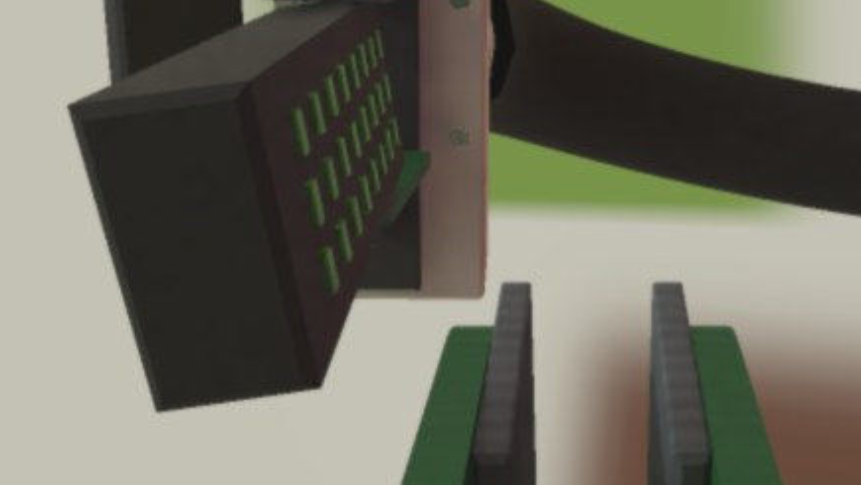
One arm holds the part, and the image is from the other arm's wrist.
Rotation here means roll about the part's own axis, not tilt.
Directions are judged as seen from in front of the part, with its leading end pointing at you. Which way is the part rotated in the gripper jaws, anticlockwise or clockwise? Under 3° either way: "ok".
Anticlockwise
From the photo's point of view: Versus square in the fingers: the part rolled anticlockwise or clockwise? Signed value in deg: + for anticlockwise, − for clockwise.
9
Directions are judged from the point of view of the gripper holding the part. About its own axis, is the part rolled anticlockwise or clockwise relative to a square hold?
Clockwise
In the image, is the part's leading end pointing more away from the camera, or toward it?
Toward
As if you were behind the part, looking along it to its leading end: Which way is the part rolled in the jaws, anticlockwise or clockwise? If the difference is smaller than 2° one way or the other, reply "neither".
Clockwise
